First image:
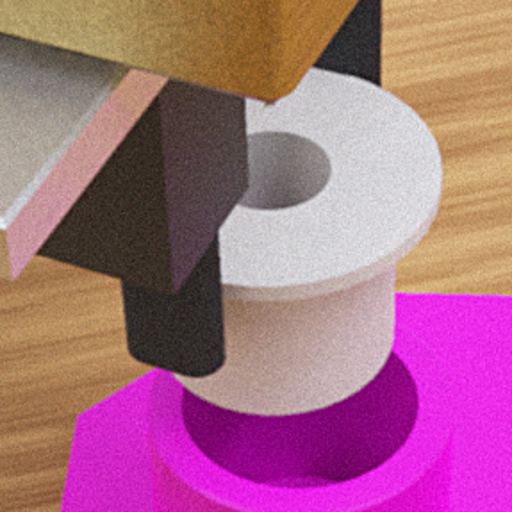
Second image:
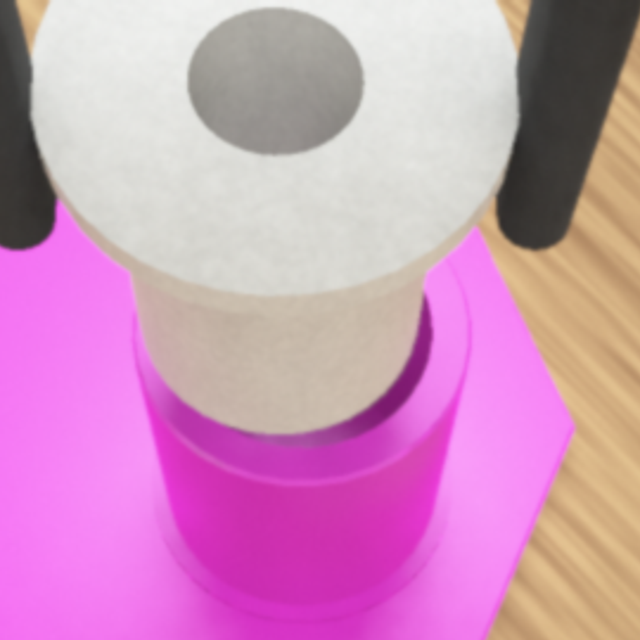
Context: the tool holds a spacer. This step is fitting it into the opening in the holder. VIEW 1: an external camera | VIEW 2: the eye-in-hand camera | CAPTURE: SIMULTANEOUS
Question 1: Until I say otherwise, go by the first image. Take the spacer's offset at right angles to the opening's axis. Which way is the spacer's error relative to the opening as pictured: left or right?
Left
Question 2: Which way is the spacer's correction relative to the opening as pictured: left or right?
Right
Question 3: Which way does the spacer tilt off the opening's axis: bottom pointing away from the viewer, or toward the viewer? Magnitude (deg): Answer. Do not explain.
away, 1 degree
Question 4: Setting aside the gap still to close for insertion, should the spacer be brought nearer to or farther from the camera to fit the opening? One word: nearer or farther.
nearer
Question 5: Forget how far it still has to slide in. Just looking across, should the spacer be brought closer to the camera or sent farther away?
closer
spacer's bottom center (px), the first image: [275, 329]
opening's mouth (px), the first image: [299, 401]
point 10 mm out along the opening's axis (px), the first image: [298, 336]
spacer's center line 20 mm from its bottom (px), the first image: [271, 192]
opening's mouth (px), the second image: [302, 328]
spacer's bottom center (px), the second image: [278, 308]
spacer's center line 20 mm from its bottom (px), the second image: [276, 117]
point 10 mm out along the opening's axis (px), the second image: [301, 253]
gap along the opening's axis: 7.7 mm
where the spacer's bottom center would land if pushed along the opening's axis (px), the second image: [280, 362]
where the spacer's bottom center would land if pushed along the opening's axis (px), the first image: [276, 378]
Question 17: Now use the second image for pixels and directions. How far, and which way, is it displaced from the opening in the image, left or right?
2.2 mm left
